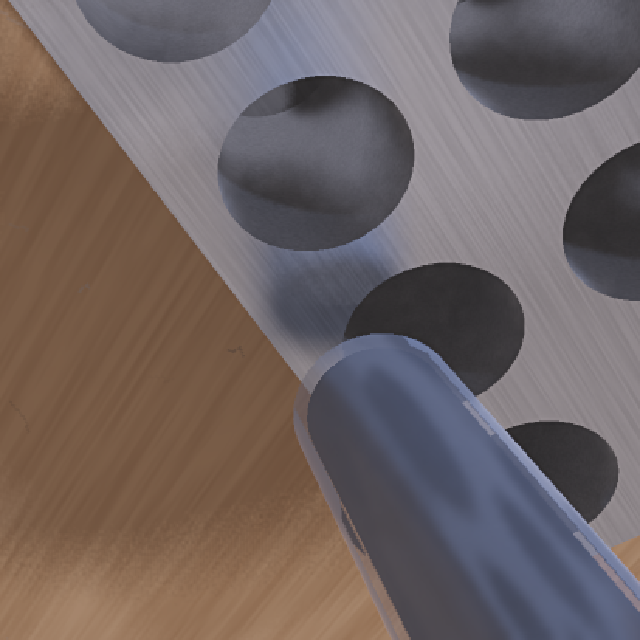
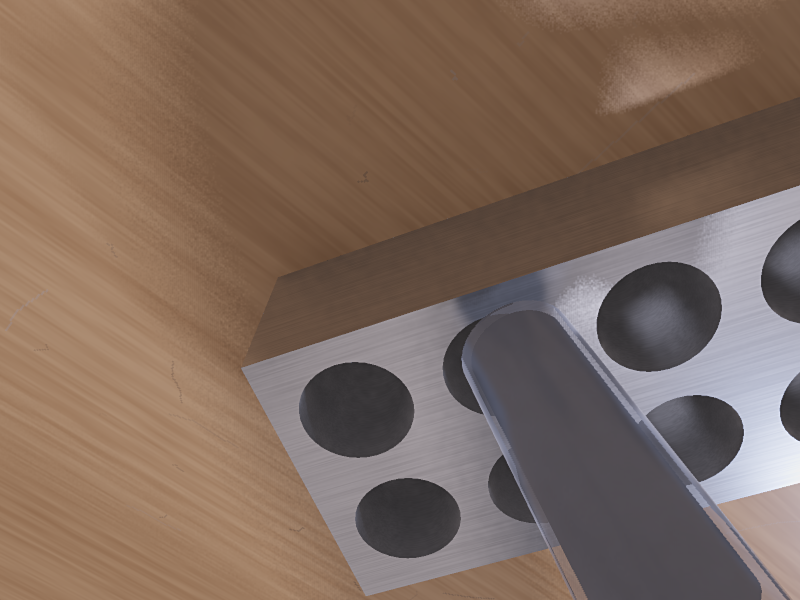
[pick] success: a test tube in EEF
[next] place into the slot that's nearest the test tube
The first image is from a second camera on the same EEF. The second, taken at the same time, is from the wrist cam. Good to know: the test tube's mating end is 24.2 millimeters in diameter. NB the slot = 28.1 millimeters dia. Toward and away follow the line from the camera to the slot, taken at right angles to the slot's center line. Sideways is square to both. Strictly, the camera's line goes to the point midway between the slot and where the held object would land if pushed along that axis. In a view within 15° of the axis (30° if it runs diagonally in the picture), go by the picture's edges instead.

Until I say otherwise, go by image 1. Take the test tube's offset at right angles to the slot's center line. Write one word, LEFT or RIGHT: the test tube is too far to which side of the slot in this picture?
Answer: LEFT
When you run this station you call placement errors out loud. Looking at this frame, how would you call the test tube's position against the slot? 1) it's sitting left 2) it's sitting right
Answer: 1
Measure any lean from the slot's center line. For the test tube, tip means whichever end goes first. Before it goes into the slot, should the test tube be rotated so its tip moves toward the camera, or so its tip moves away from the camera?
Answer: It should be rotated so its tip moves toward the camera.
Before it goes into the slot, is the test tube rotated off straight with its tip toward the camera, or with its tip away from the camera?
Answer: It's rotated with its tip away from the camera.
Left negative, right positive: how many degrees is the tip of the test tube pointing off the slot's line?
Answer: -7°
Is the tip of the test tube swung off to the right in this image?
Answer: No.
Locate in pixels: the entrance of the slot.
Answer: [433, 339]
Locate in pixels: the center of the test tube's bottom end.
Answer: [373, 407]
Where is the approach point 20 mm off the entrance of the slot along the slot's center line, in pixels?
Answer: [477, 425]
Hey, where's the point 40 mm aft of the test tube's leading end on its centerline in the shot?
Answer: [486, 578]
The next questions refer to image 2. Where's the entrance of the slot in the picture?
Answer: [502, 366]
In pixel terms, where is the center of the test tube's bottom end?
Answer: [515, 347]
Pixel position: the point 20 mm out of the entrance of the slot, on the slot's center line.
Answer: [516, 417]
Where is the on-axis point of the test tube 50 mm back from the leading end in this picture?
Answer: [637, 541]
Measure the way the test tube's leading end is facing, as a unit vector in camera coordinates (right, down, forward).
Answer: [-0.20, -0.49, 0.85]
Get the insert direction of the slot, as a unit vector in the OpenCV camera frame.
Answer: [0.00, -0.43, 0.90]
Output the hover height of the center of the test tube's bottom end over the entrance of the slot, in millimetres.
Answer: 12.6 mm
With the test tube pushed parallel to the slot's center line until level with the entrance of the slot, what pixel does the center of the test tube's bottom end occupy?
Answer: [506, 319]
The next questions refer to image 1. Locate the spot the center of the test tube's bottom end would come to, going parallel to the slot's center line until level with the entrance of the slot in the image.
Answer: [353, 355]
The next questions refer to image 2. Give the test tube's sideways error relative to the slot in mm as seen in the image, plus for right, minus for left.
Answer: +4.0 mm
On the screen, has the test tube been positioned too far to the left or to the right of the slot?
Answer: It has been positioned too far to the right.
